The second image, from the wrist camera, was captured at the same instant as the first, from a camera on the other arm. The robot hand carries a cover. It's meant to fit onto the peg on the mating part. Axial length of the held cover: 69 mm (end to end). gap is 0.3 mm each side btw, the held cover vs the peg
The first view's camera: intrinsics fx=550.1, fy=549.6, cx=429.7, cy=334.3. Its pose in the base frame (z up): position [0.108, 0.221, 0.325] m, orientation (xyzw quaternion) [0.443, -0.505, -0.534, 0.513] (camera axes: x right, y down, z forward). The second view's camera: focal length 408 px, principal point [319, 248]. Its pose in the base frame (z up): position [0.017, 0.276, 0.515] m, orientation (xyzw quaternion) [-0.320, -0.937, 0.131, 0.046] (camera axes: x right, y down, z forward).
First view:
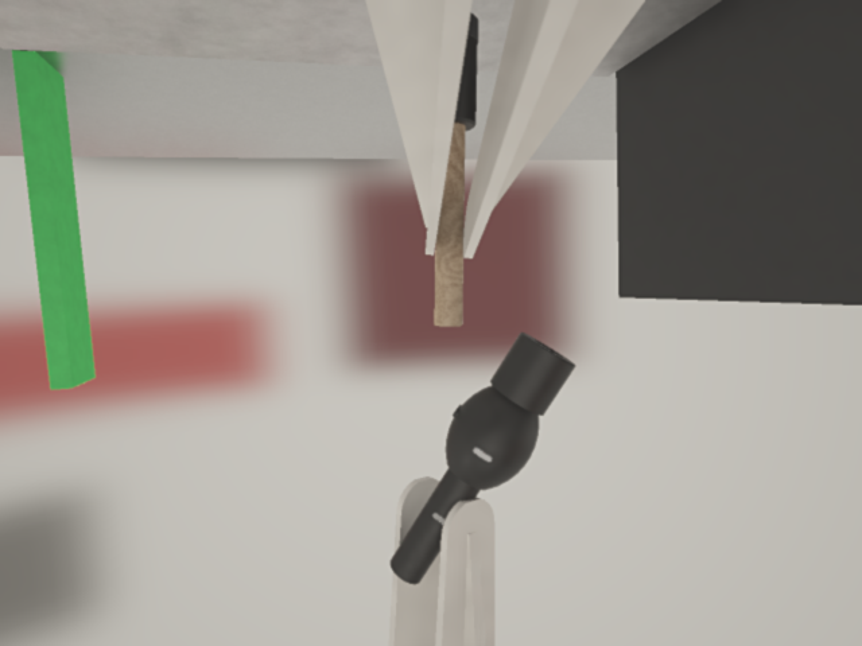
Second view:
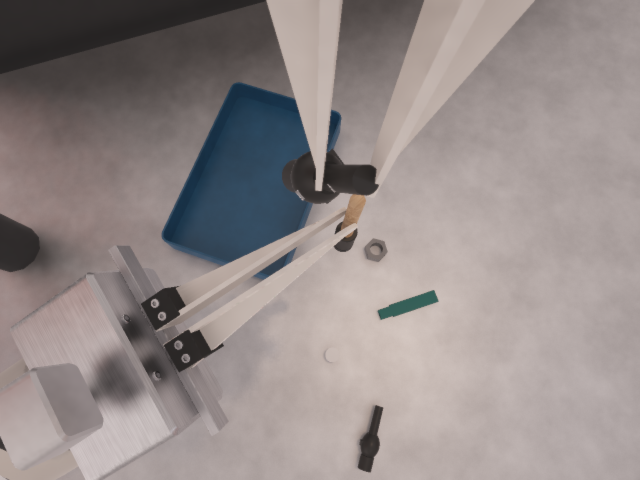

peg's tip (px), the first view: [448, 325]
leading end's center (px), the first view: [548, 348]
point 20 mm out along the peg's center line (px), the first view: [447, 396]
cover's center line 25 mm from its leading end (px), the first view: [494, 432]
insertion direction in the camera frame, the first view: [0.01, -1.00, -0.10]
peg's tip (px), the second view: [357, 200]
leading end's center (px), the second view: [297, 176]
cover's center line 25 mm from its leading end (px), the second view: [316, 177]
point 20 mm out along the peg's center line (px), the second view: [363, 184]
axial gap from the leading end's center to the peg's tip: 3.9 mm
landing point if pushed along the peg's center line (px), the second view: [298, 179]
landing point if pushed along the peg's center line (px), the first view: [549, 332]

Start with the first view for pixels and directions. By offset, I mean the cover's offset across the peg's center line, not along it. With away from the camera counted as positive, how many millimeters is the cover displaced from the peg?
-15.0 mm

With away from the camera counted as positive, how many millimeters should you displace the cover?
15.0 mm

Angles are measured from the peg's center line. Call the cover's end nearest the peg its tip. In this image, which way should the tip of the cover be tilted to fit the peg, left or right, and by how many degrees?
Left, 30 degrees
